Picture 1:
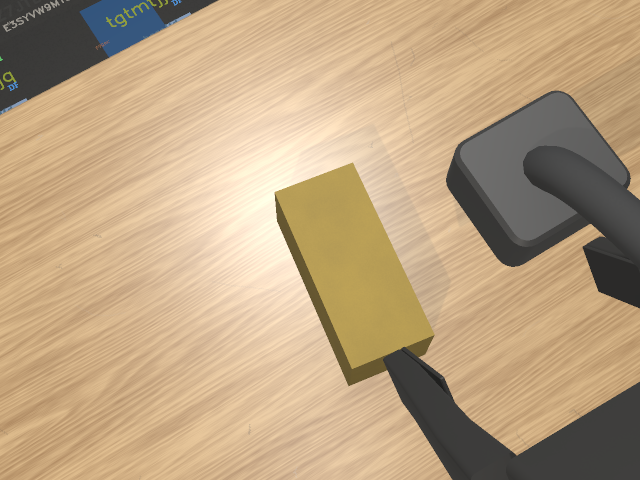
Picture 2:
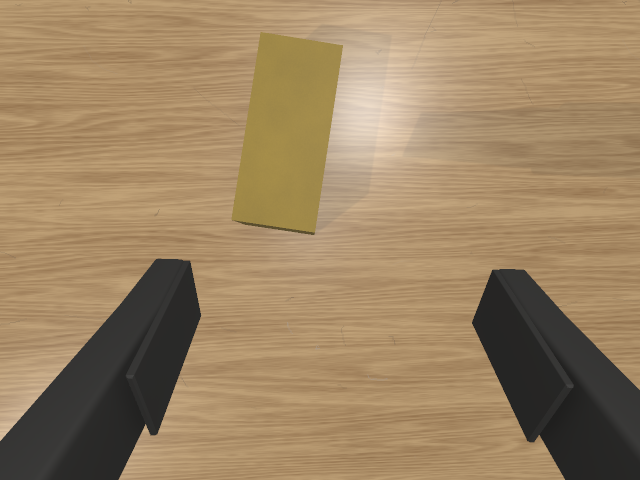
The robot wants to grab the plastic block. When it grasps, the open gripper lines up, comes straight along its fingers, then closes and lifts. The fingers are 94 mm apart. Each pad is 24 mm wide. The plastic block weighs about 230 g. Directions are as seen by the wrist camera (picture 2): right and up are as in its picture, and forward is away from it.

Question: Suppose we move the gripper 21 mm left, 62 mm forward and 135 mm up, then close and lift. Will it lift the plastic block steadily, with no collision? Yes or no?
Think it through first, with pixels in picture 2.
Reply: Open fingertips: (197, 1) and (385, 10)
Their height above the table: 78 mm
Way in: clear.
Between the pads: nothing. They close 45 mm to the side of it.
Answer: No

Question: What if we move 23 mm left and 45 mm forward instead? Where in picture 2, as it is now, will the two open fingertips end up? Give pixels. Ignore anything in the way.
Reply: (179, 275) and (387, 281)

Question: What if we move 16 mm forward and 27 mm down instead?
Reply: (211, 356) and (462, 362)

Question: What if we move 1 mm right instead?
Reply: (199, 288) and (483, 296)

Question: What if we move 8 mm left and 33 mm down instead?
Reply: (172, 390) and (457, 396)

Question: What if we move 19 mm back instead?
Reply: (172, 298) and (511, 307)

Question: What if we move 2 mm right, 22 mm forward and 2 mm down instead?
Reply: (220, 287) and (461, 293)

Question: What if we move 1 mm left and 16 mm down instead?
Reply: (194, 337) and (478, 344)

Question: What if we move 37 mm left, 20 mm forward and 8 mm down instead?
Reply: (118, 301) and (363, 308)
